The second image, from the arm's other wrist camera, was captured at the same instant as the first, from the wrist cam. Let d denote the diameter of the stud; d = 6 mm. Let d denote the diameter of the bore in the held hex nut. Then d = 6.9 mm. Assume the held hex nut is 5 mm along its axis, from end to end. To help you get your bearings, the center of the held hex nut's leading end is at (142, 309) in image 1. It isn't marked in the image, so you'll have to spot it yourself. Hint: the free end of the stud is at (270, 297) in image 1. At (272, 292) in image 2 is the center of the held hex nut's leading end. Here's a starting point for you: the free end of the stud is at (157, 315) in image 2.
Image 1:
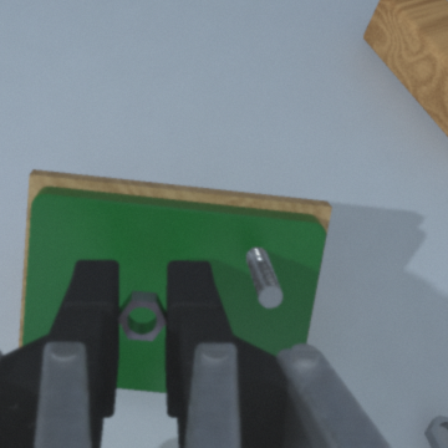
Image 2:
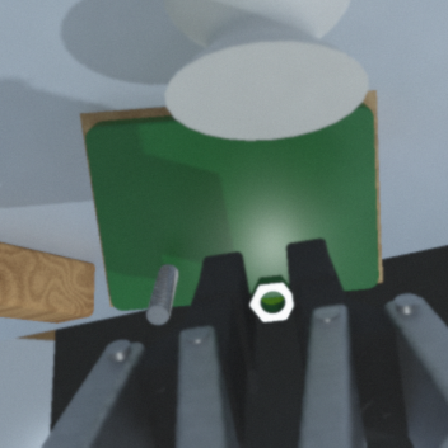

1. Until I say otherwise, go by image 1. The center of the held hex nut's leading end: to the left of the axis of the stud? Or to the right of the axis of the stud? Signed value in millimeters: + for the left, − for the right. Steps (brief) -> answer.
Leading end at (142, 309), stud at (270, 297)
Gap along the axis ≈ 2.8 mm
Pushed straight on, it lands at (143, 303)
Its miss has a component of 127.2 px to the left
Scale that way ≈ 4.22 px/mm
Offset = 127.2 / 4.22 = 30.1 mm
So: 30.1
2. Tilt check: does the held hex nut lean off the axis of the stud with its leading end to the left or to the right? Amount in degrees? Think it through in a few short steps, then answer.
Leading end at (142, 309)
10 mm back along its center line: (141, 332)
If it were straight, that would be at (141, 332)
The difference has a component of 0.0 px to the right
At about 4.58 px/mm, that's 0.0 / 4.58 = 0.0 mm
Its tail end leans asin(0.0 / 10) = 0° that way
So: 0°
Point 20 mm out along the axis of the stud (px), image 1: (286, 343)
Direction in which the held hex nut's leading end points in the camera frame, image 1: [0.00, -0.24, 0.97]
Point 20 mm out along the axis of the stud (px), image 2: (146, 361)
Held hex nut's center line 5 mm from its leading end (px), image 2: (272, 302)
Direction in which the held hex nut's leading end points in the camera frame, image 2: [-0.06, -0.26, 0.96]
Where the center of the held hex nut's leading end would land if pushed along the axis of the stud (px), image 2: (271, 287)
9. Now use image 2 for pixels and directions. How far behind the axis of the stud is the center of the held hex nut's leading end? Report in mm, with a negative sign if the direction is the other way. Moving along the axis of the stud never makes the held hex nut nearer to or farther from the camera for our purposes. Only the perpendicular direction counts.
-10.3
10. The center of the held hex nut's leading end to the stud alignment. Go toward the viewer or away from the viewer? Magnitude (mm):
10.3 mm away
